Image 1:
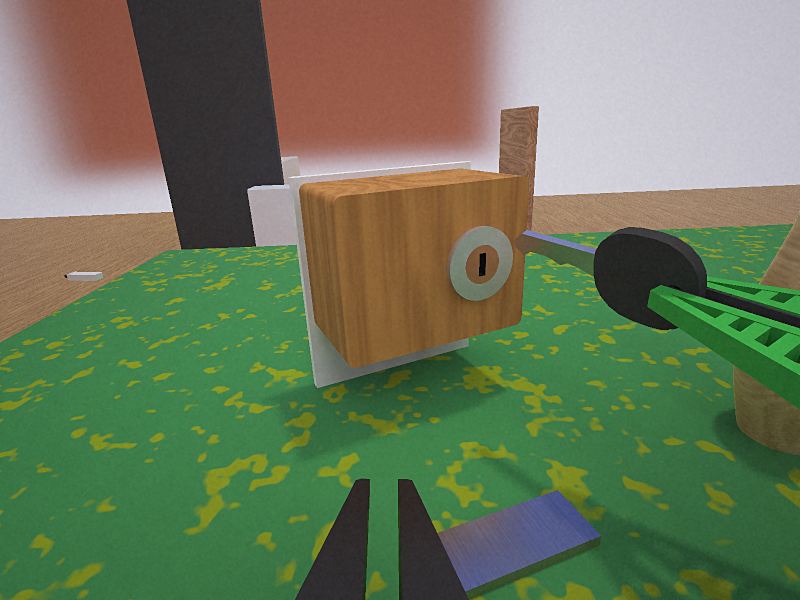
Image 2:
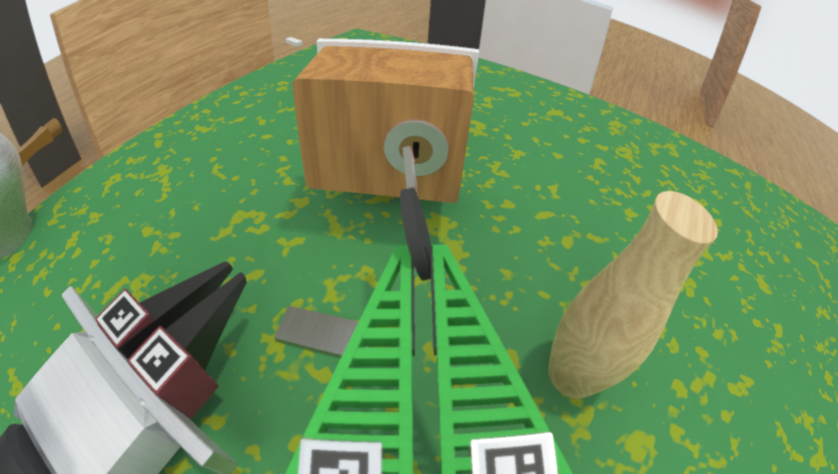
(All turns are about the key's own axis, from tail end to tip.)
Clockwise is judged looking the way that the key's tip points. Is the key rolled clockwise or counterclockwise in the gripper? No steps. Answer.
counterclockwise
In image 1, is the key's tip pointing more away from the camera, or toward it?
away
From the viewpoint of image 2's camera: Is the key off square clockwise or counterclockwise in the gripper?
counterclockwise
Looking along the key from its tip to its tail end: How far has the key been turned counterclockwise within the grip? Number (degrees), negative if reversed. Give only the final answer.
-12.2
